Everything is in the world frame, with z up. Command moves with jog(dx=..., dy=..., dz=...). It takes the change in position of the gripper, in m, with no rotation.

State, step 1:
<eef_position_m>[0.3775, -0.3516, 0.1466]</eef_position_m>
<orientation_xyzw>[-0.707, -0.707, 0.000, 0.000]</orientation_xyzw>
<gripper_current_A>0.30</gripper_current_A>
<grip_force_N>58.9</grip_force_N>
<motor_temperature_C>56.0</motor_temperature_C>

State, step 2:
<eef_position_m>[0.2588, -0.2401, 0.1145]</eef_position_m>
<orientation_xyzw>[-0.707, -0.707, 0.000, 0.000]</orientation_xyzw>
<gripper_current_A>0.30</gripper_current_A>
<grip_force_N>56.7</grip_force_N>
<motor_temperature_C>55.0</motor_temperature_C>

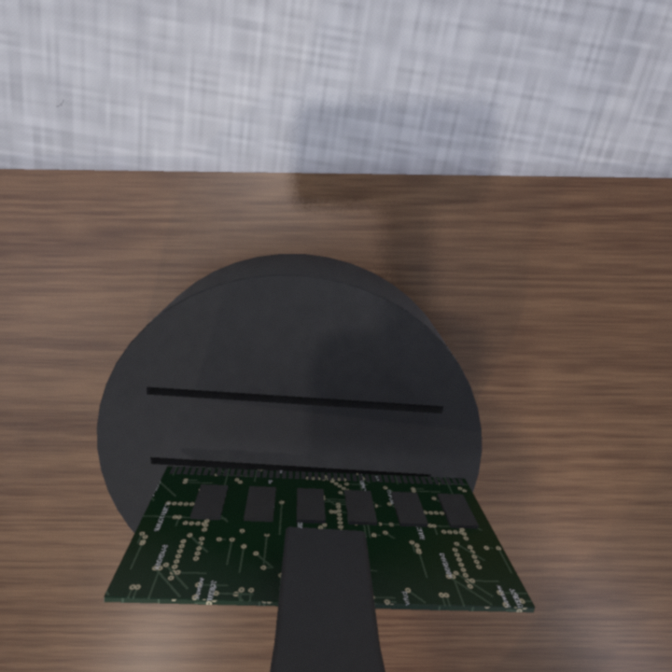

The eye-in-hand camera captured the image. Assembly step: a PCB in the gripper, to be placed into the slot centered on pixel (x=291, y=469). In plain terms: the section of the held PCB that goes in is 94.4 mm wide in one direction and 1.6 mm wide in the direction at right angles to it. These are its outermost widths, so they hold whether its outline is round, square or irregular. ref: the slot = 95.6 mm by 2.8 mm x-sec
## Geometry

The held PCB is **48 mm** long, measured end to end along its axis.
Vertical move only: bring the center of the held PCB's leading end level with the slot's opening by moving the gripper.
jog(dx=0.0000, dy=0.0000, dz=-0.0098)
